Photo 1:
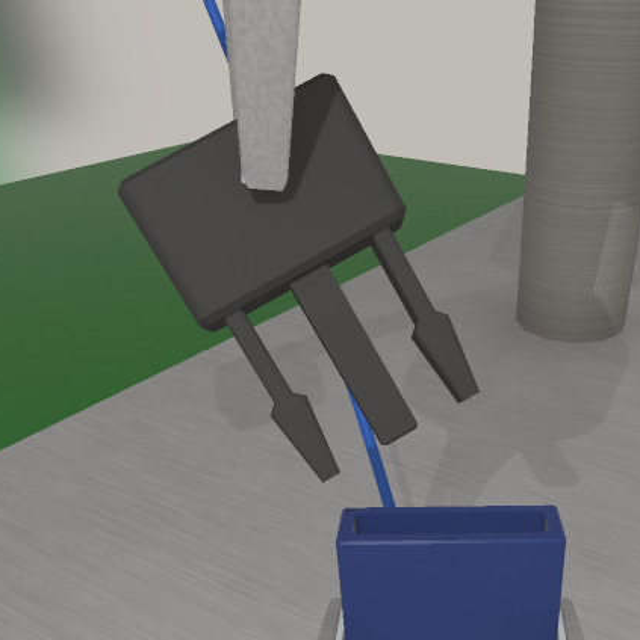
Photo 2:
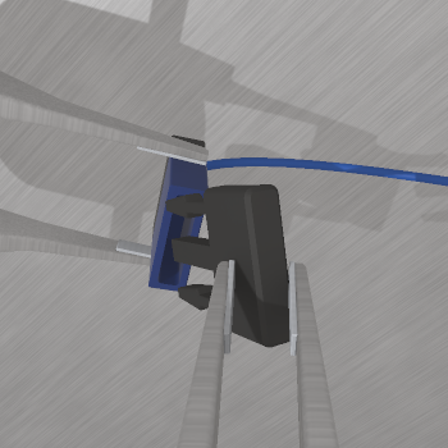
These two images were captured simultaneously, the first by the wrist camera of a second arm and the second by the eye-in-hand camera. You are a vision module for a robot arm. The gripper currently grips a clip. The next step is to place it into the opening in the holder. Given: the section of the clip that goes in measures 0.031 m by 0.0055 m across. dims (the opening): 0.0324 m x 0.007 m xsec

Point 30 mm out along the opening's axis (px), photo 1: (450, 346)
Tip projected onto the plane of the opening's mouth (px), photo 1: (404, 524)
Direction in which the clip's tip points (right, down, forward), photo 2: [-0.50, -0.06, 0.87]
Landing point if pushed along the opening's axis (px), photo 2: (181, 220)
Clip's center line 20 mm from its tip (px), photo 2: (212, 254)
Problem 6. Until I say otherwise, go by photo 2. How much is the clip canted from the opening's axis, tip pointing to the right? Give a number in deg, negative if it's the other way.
-23
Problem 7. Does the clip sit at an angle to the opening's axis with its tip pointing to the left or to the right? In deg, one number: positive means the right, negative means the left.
-23
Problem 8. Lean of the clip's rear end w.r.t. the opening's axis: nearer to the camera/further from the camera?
Nearer
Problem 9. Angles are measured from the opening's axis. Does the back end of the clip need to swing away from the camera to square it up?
Yes
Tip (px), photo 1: (400, 437)
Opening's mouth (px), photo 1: (450, 522)
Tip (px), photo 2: (181, 248)
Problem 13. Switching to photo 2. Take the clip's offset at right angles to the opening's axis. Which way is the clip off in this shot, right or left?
It's off to the right.
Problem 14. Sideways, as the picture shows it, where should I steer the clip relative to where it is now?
Further left
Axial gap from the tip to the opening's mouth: 16 mm
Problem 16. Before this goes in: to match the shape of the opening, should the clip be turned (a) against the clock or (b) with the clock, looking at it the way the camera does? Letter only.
b
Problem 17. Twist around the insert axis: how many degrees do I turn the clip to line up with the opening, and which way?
14°, clockwise
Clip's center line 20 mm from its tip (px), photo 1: (333, 321)
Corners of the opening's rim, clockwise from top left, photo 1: (355, 513), (544, 511), (550, 532), (351, 534)
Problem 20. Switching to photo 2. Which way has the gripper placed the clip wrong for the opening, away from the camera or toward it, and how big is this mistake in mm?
Toward the camera, 8 mm.
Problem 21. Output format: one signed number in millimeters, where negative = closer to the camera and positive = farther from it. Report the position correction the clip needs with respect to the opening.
8
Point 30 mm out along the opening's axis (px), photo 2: (176, 300)
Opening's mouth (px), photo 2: (177, 242)
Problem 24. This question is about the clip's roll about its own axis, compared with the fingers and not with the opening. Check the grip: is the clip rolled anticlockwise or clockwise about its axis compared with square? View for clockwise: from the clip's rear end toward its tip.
Anticlockwise
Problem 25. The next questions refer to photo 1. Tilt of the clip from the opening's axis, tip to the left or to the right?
Right
